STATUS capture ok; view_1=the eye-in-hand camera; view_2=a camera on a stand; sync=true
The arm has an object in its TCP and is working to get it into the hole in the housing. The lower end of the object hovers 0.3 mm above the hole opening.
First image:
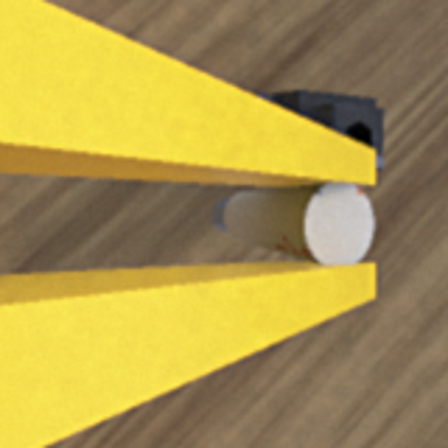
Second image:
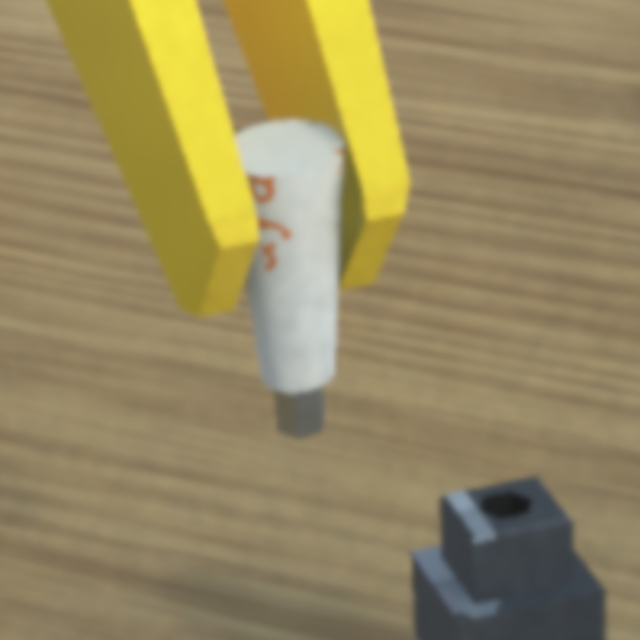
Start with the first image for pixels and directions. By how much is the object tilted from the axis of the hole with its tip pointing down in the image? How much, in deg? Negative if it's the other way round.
-1.7
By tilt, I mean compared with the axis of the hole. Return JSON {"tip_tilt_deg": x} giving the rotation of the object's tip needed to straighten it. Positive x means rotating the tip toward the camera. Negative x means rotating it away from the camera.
{"tip_tilt_deg": -4.1}
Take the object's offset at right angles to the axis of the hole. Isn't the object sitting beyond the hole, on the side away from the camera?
No
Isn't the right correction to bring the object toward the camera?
No
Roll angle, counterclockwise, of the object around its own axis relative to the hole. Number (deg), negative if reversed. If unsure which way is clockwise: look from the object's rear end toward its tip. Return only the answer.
4.8
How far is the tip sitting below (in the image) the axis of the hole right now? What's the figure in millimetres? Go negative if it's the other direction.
9.9
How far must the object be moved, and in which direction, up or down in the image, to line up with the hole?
9.9 mm up
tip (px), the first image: (224, 215)
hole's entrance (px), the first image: (359, 137)
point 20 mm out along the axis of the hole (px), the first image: (440, 132)
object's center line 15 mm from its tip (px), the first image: (286, 220)
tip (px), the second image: (301, 425)
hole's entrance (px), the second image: (505, 505)
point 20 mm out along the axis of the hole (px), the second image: (499, 282)
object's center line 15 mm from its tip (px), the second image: (291, 271)
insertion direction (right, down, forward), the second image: [0.05, 0.84, 0.54]
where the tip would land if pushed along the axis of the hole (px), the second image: (301, 428)
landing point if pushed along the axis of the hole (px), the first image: (223, 215)
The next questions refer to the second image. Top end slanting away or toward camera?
toward
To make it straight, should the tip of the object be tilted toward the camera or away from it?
The tip should be tilted 4.4° toward the camera.
